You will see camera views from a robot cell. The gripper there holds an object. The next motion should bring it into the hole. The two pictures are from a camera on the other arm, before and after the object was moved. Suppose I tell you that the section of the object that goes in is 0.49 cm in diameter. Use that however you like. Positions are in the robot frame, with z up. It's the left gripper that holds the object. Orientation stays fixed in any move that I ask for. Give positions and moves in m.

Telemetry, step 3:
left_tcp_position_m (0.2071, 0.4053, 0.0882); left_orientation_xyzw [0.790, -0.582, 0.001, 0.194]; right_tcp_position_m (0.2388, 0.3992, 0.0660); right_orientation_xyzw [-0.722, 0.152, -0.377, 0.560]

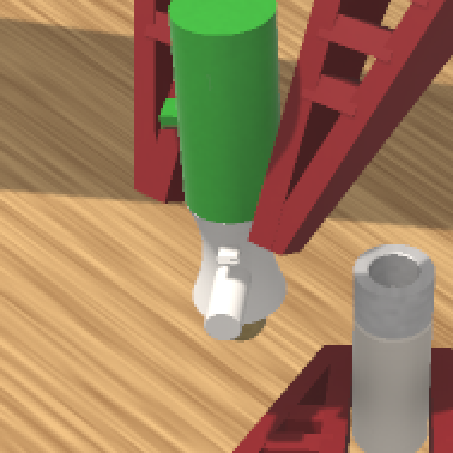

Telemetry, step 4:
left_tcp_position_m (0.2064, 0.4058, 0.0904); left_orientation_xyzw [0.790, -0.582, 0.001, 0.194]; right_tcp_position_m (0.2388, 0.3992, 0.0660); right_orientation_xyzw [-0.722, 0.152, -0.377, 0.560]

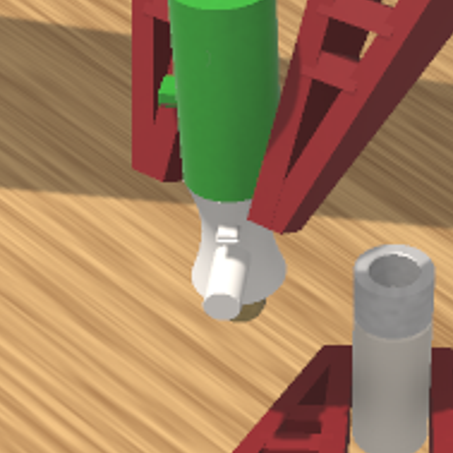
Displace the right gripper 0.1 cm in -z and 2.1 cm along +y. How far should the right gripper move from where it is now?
(0.0000, 0.0210, -0.0010)
